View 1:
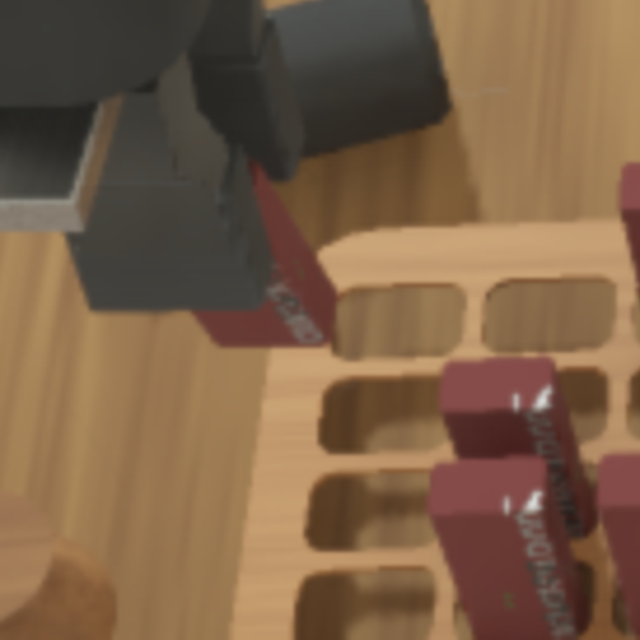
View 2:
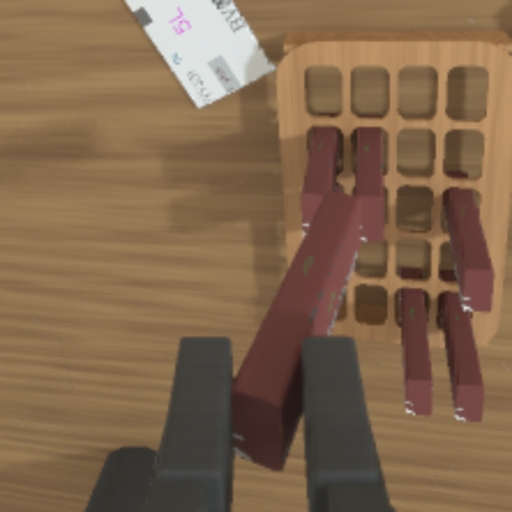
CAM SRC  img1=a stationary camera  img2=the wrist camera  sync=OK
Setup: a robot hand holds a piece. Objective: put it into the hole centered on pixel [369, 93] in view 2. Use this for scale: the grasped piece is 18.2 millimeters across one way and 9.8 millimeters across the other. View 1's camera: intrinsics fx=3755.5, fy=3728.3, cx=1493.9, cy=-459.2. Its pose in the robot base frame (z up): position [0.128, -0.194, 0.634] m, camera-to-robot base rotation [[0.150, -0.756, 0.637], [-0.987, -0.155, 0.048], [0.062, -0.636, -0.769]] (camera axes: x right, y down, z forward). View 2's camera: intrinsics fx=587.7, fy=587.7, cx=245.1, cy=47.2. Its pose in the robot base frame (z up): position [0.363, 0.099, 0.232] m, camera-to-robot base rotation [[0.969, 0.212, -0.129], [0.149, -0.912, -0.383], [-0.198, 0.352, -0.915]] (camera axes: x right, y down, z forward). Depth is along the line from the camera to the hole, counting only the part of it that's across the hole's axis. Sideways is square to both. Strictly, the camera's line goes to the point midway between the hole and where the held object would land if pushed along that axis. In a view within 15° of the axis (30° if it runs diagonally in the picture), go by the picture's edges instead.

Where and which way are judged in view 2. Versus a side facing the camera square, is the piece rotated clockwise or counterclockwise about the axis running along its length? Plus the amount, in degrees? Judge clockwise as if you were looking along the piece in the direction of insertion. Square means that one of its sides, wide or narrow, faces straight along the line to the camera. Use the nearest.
counterclockwise, 17°
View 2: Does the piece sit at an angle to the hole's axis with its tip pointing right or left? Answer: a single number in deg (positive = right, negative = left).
12
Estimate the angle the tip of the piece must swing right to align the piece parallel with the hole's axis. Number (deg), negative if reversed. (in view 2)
-12
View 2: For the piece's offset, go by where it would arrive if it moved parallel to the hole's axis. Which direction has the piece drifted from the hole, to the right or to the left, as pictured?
It has drifted to the left.
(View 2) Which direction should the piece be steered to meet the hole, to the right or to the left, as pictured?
It should be steered to the right.
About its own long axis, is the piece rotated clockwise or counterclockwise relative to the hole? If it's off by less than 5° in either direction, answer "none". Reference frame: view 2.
none
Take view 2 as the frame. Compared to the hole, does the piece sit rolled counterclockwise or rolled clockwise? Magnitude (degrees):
clockwise, 2°
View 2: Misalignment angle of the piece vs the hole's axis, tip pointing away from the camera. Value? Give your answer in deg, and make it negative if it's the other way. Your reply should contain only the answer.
-1
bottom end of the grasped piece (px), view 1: (276, 316)
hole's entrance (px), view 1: (376, 509)
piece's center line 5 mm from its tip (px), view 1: (269, 307)
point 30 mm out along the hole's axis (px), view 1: (346, 431)
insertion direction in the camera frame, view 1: [-0.06, 0.64, 0.77]
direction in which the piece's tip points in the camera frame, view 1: [-0.09, 0.47, 0.88]
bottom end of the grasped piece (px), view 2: (343, 221)
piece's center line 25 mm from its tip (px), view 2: (315, 287)
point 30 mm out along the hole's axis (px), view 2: (369, 129)
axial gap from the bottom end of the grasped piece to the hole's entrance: 82.8 mm
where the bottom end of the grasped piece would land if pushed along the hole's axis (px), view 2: (352, 90)
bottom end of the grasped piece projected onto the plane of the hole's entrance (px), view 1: (366, 545)
